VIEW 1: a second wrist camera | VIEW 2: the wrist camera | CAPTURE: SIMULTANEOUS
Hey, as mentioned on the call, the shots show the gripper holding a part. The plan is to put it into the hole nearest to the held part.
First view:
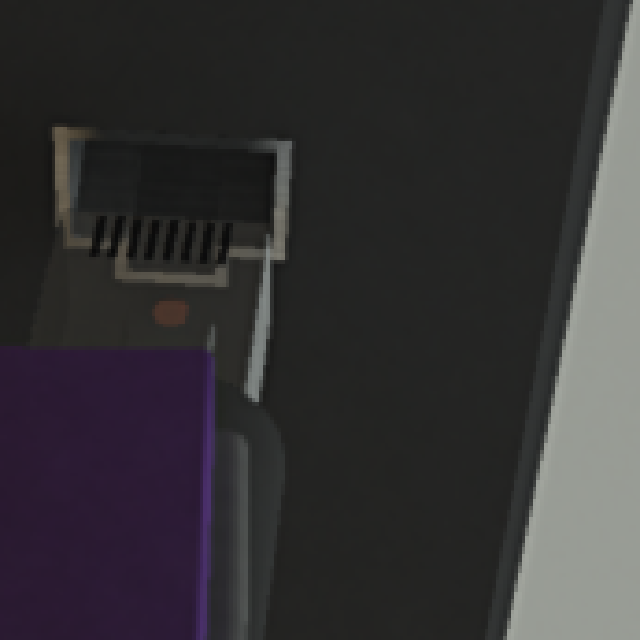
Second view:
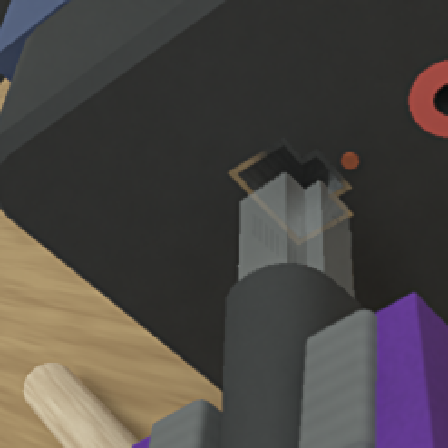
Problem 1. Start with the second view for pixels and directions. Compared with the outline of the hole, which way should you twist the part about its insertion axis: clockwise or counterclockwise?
Twist it clockwise.
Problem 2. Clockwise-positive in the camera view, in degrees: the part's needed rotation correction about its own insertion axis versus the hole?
2°
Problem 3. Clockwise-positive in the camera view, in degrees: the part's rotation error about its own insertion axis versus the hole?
-2°
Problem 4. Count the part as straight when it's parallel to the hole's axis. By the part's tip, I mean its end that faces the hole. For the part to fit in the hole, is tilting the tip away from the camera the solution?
Yes
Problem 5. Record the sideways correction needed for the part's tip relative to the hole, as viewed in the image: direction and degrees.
Right, 3°
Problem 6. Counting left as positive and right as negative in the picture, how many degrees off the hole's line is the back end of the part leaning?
-3°
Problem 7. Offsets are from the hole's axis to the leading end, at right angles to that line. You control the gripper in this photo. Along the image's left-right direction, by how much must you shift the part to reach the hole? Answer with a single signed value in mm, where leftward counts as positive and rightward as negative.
+1 mm
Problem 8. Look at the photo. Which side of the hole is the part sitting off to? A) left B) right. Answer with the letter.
B
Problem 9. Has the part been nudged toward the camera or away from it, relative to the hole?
Toward it
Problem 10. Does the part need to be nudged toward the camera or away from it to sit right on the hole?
Away from it
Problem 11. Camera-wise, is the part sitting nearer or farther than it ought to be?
nearer
